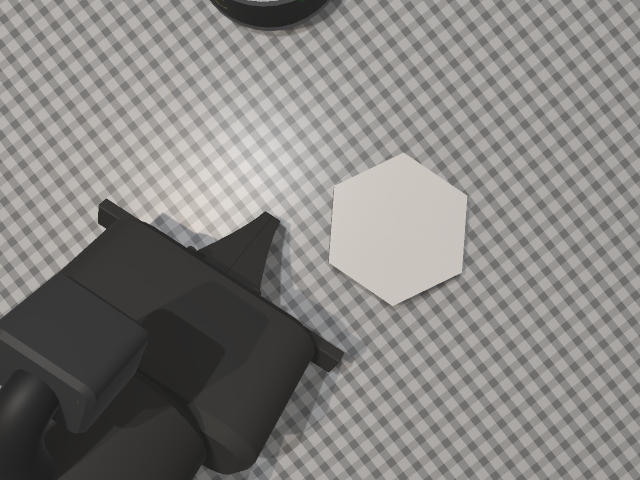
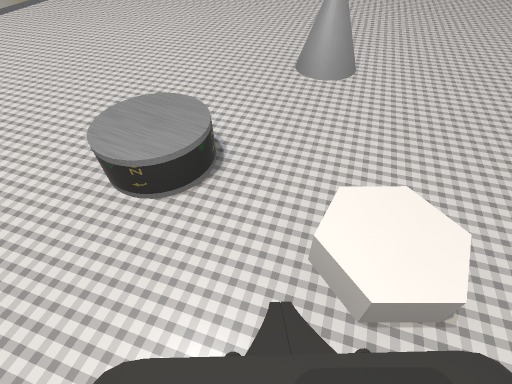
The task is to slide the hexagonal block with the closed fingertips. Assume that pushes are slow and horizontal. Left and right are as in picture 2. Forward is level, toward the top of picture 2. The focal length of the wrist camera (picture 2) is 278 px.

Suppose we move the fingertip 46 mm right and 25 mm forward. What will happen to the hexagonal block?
It slides along with almost no turn.

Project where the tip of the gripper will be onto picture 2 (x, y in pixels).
(365, 259)

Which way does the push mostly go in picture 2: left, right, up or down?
right

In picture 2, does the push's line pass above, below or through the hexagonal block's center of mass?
Through it

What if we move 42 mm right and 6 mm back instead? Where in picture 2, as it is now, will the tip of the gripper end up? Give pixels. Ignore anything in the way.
(375, 323)

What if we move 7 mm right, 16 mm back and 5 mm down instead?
(297, 351)

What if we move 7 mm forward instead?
(279, 295)

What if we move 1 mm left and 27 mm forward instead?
(275, 256)

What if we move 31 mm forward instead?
(276, 250)
